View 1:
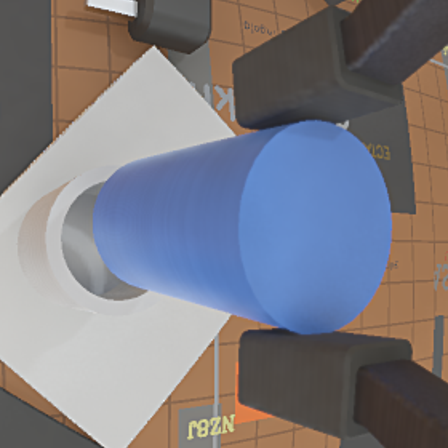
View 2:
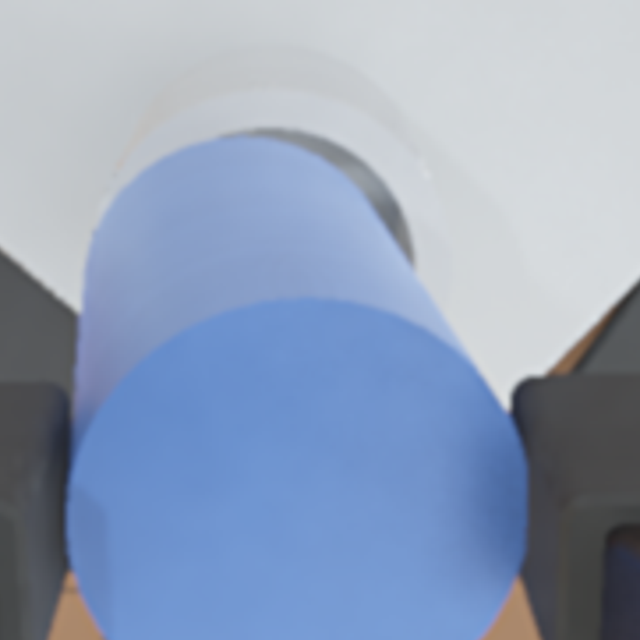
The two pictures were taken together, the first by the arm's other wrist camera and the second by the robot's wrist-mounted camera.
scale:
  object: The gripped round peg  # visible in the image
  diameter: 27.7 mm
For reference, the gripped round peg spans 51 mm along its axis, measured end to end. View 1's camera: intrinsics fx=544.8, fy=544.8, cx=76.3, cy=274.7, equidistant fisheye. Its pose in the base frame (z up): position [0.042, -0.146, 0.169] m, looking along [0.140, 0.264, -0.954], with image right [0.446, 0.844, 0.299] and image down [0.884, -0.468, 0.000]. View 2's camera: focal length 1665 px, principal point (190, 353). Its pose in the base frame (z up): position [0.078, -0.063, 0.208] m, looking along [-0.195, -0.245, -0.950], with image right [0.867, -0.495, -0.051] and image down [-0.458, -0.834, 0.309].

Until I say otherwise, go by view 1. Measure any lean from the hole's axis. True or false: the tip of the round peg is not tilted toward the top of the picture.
False

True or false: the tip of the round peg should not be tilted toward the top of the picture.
True

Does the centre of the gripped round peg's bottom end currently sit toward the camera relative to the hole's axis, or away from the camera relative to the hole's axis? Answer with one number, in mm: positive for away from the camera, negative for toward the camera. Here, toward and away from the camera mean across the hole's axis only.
+2.6

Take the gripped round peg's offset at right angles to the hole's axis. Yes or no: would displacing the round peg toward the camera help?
Yes

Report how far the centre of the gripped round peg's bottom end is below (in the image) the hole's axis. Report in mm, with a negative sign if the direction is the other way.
-2.2

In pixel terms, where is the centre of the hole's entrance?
(119, 240)

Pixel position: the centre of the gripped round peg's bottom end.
(154, 223)

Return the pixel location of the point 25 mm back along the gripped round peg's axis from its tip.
(218, 224)

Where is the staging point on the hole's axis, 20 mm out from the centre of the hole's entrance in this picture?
(156, 234)

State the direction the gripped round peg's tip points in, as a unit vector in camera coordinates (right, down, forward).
[-0.30, -0.09, 0.95]

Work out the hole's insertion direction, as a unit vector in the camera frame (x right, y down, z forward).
[-0.30, 0.00, 0.95]

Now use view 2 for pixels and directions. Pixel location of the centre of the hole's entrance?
(269, 271)

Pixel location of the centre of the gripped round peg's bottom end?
(238, 291)

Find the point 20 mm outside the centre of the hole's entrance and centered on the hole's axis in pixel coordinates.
(268, 331)

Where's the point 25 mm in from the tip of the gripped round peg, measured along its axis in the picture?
(262, 380)

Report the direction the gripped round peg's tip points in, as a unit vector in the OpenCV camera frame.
[-0.04, -0.30, 0.95]

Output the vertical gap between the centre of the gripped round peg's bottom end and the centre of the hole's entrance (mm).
14.5 mm

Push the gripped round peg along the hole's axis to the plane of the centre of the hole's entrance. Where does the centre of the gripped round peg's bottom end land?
(241, 250)

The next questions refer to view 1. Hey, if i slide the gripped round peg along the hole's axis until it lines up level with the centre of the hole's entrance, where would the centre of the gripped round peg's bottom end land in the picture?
(127, 228)

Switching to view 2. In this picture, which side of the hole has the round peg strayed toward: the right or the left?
It has strayed toward the left.

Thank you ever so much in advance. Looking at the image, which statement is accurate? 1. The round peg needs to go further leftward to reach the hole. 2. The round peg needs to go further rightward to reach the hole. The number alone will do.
2
